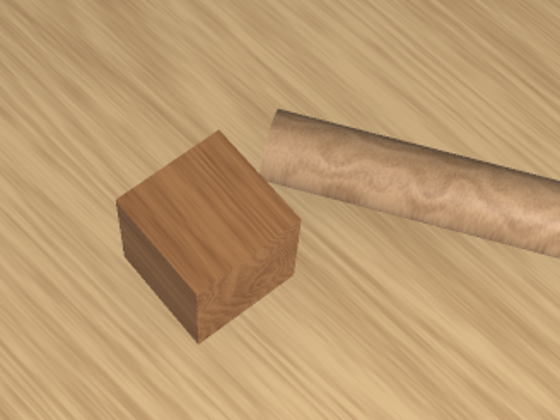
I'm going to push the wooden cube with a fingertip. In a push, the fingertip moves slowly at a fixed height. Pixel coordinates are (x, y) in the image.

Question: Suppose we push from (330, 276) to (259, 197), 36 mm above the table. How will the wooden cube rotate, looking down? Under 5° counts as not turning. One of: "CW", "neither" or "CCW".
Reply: CCW
